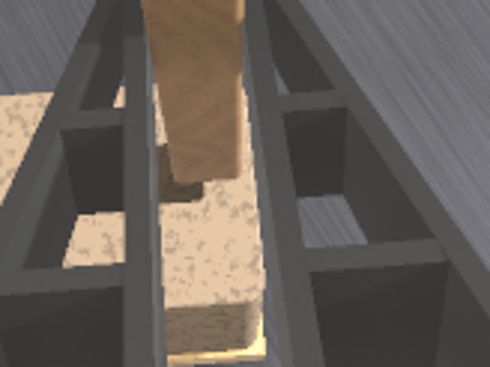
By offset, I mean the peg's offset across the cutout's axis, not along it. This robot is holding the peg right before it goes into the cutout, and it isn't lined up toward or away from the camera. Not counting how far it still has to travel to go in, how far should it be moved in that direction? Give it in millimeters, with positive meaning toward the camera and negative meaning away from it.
-6.0 mm
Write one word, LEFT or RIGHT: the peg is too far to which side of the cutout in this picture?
RIGHT
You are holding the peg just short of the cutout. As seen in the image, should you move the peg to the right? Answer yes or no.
No
